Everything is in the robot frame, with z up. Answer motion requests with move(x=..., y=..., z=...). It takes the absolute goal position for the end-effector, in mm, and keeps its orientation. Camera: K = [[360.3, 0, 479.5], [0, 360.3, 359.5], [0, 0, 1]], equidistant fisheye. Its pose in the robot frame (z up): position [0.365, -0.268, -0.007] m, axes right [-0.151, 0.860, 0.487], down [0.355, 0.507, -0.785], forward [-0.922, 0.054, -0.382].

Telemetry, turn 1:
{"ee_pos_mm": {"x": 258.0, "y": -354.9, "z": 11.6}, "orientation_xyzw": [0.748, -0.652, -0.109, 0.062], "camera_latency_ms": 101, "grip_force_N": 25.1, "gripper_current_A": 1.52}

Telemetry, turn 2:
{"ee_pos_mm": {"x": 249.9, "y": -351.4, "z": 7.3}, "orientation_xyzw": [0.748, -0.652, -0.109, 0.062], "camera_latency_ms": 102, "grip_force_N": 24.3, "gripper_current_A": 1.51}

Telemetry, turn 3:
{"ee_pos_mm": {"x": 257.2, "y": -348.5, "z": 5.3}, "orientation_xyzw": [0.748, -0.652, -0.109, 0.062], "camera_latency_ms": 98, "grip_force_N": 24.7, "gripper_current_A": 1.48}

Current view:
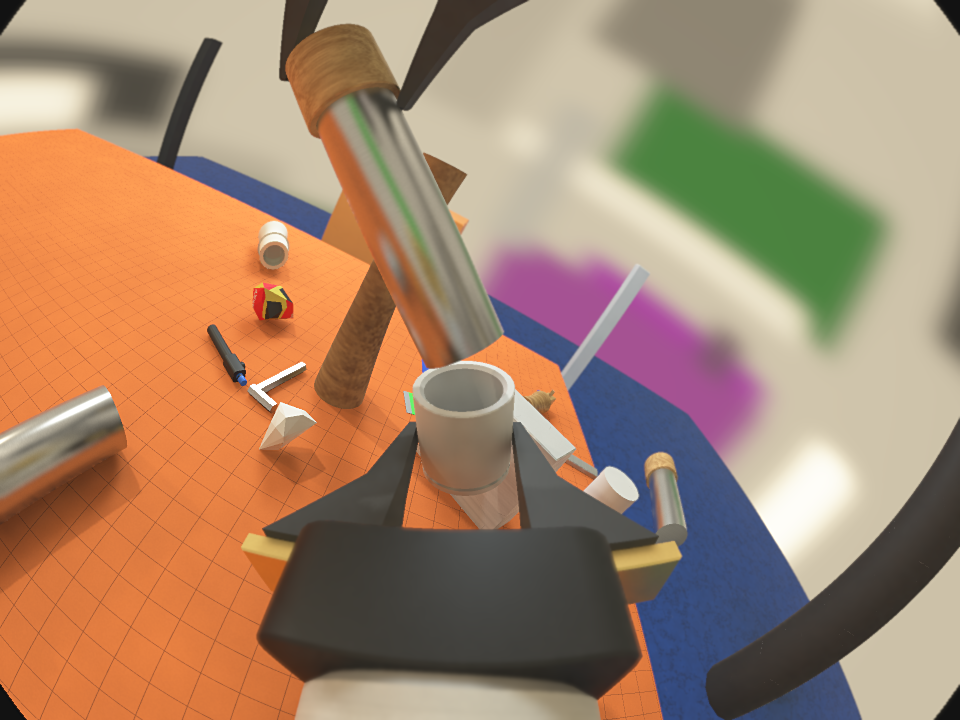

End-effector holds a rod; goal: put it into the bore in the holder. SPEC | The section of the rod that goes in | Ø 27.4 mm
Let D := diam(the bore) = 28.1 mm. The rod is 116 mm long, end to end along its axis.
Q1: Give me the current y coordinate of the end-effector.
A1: -348.5
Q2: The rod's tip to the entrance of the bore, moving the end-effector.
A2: move(x=252.2, y=-342.1, z=-9.1)
